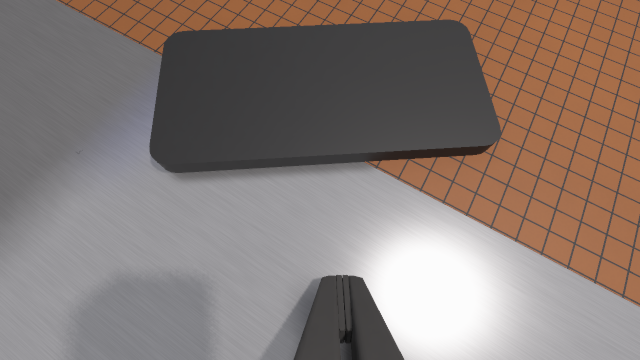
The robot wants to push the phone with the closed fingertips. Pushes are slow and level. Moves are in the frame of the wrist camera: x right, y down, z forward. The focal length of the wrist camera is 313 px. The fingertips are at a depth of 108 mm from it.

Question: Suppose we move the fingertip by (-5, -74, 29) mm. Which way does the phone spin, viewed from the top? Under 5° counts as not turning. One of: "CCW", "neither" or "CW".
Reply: neither
